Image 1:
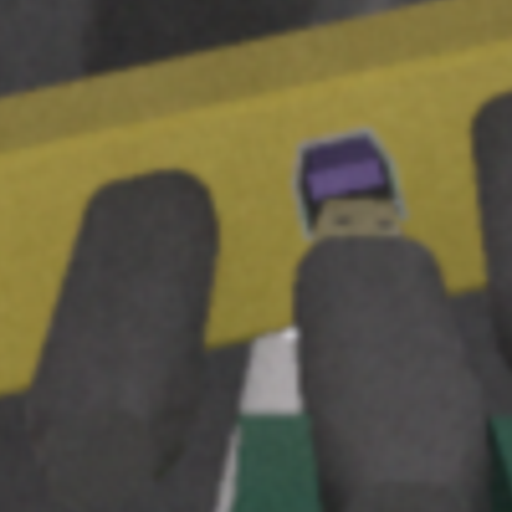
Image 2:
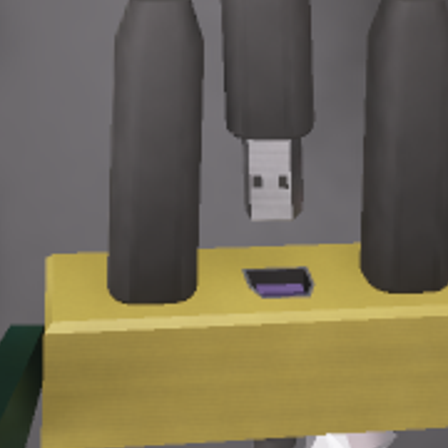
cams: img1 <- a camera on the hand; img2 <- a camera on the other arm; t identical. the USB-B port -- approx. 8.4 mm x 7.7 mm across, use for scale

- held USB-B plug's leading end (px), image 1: (358, 243)
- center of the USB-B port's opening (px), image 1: (345, 182)
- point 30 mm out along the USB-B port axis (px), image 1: (340, 340)
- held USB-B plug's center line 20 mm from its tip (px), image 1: (374, 336)
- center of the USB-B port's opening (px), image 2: (280, 282)
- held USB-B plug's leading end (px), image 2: (273, 209)
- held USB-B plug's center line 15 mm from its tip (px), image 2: (269, 105)
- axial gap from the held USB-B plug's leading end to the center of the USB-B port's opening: 10 mm
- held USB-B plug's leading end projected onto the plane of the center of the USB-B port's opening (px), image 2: (271, 277)
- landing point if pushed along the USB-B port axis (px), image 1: (359, 197)

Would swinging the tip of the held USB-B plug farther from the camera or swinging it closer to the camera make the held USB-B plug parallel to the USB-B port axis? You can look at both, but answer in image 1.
closer

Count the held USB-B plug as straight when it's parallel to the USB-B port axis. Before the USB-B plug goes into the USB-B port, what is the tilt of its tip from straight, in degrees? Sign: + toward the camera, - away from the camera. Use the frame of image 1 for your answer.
-4°

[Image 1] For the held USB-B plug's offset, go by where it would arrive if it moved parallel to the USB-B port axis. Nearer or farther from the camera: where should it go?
nearer

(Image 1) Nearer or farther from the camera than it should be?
farther

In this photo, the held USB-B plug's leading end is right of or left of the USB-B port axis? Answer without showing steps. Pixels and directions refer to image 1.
right

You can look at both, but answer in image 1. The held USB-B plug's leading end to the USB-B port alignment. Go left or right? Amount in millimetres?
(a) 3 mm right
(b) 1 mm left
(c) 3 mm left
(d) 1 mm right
b

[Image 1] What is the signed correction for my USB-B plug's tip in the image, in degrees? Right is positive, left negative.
4°

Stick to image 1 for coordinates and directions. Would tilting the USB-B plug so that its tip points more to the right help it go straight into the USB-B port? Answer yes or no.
yes

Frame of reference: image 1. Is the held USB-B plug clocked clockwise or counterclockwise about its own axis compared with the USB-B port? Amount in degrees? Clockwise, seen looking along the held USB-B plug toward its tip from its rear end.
15° clockwise

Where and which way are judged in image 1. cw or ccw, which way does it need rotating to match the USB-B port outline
ccw

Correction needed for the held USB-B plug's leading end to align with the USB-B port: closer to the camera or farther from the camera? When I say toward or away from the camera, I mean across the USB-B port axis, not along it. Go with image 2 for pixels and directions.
closer

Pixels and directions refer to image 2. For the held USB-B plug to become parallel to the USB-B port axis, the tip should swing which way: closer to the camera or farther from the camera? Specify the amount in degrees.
4° closer

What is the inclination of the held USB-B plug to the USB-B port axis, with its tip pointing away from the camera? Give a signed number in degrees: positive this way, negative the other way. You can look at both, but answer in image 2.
4
